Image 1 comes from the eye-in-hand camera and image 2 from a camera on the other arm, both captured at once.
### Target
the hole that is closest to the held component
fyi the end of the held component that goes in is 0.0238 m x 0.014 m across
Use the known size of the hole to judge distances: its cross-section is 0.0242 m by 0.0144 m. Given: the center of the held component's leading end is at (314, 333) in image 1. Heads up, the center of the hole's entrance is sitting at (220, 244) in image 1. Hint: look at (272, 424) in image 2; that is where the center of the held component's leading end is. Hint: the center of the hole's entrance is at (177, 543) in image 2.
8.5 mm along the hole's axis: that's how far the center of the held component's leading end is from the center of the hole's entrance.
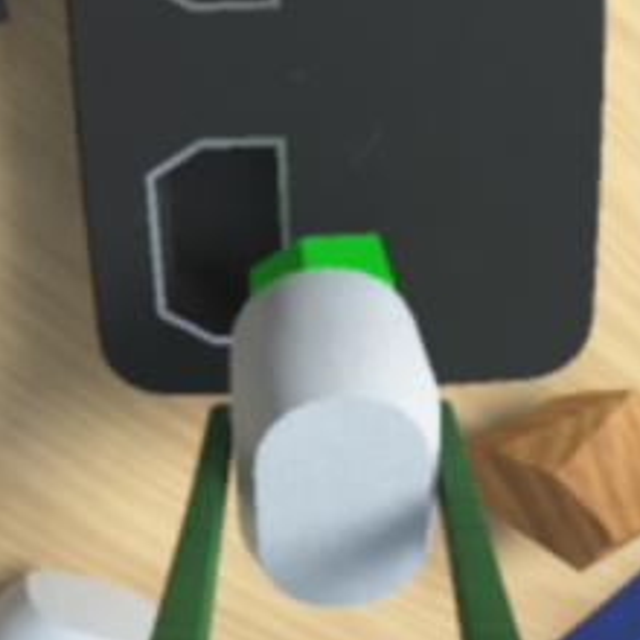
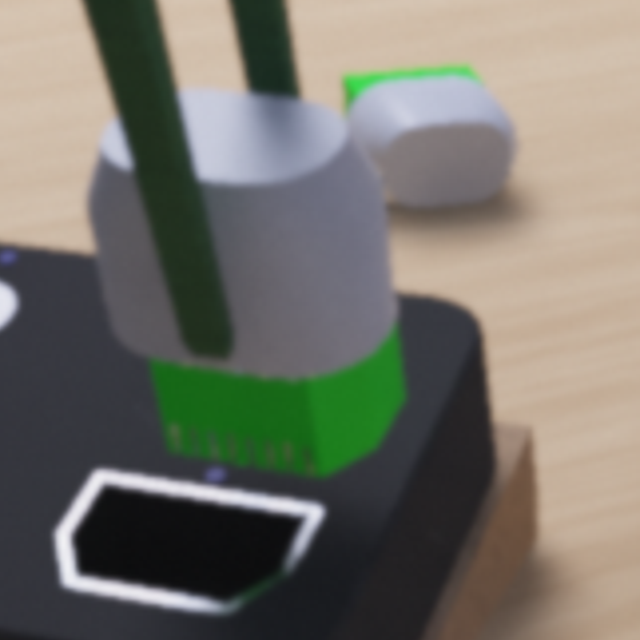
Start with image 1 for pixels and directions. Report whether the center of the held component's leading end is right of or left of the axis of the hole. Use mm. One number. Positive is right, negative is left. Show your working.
Leading end at (314, 333), hole at (220, 244)
Gap along the axis ≈ 8.5 mm
Pushed straight in, it lands at (313, 301)
Its miss has a component of 95.7 px right
Scale that way ≈ 8.51 px/mm
Offset = 95.7 / 8.51 = 11.2 mm
Final answer: 11.2
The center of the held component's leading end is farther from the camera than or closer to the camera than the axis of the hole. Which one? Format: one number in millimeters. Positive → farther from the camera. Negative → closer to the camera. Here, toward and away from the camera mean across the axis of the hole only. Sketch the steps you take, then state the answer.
Image 1: leading end at (314, 333), hole at (220, 244)
Image 2: leading end at (272, 424), hole at (177, 543)
Let g be the gap along the axis, d the offset away from image 1's camera, and s the offset to the right in image 1
s ≈ 11.2 mm
In image 1 it looks 8.4 mm out along the axis: 0.39 g + 0.91 d - 0.1 s = 8.4
In image 2 it looks 9.3 mm out along the axis: 0.74 g - 0.43 d + 0.53 s = 9.3
Solving: g = 8.5 mm, d = 6.8 mm
Final answer: 6.8
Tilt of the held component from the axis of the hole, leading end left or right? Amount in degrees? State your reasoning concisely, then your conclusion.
Leading end at (314, 333)
30 mm back along its center line: (339, 485)
If it were straight, that would be at (321, 485)
The difference has a component of 18.8 px right
At about 11.29 px/mm, that's 18.8 / 11.29 = 1.7 mm
Its tail end leans asin(1.7 / 30) = 3° that way, so its leading end points left
Final answer: 3° left
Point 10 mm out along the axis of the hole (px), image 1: (215, 280)
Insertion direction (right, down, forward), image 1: [-0.02, -0.21, 0.98]
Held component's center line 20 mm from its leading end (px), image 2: (244, 259)
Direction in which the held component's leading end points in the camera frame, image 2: [0.08, 0.76, 0.65]
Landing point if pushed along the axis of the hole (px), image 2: (284, 485)
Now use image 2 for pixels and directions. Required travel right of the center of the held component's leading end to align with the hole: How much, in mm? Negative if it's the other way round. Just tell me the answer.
-12.1
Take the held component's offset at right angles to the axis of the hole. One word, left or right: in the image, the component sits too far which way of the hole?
right
